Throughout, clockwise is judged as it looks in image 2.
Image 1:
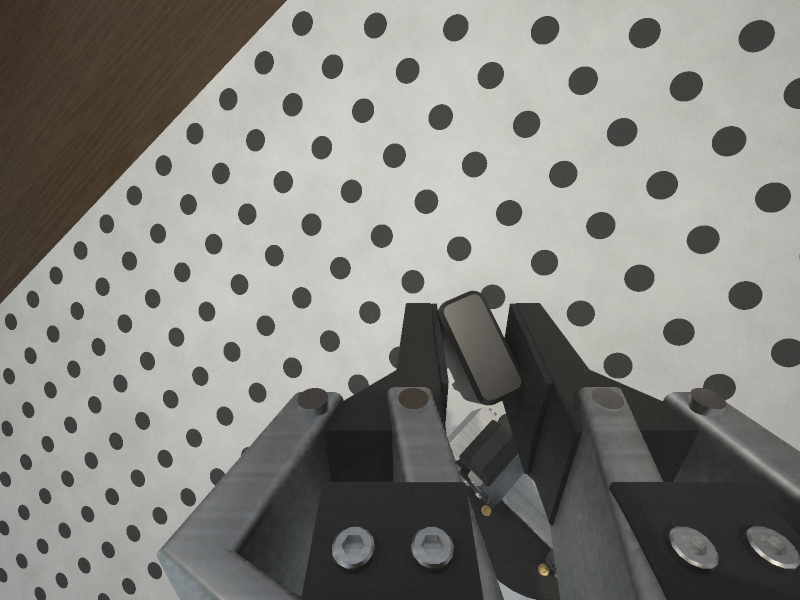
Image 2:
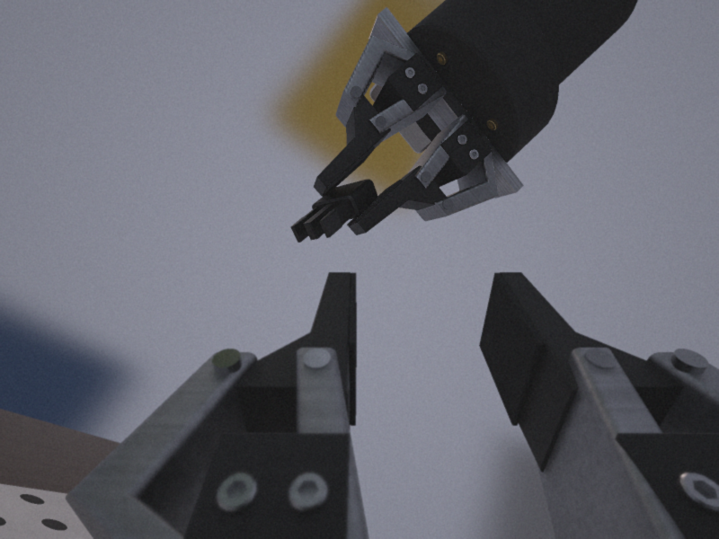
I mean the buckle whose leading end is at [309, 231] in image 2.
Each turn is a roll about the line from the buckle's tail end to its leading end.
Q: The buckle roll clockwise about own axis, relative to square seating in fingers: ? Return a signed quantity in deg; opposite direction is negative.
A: +23.8
